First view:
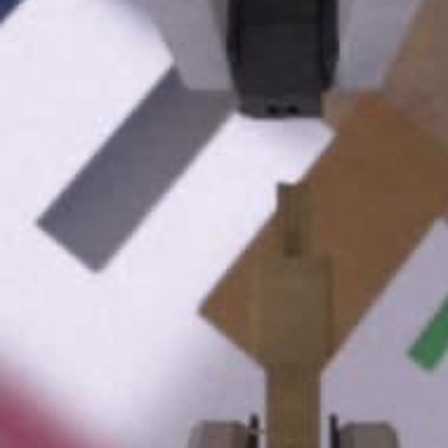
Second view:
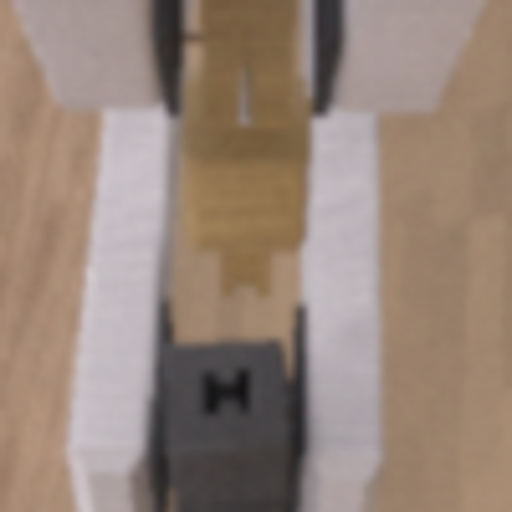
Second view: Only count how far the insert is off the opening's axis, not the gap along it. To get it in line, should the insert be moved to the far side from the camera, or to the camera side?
To the camera side, 4.8 mm.
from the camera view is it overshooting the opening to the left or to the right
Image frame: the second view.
to the right
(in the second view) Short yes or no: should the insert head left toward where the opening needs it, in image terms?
Yes
